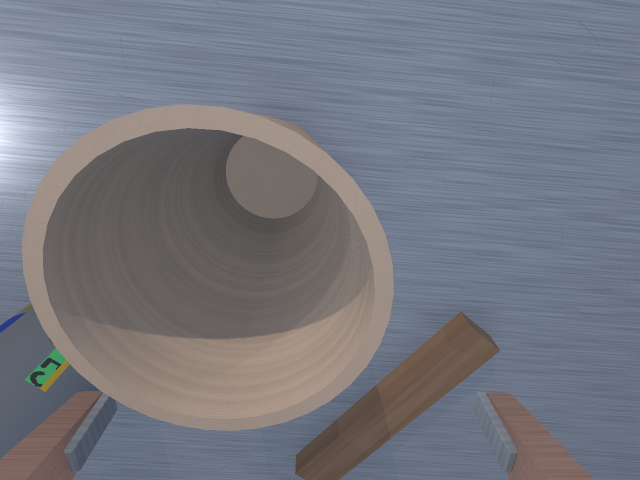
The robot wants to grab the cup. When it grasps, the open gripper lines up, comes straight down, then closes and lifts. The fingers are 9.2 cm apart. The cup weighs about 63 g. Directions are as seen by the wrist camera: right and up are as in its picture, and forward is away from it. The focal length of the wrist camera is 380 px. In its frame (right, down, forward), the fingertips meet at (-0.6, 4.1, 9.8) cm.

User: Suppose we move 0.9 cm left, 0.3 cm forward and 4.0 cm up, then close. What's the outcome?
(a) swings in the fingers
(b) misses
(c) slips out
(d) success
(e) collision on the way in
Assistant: d

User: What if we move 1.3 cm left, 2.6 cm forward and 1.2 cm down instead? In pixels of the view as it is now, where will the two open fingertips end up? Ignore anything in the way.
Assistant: (121, 401) and (403, 402)

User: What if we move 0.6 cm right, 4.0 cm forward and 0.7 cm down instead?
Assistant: (191, 373) and (445, 374)
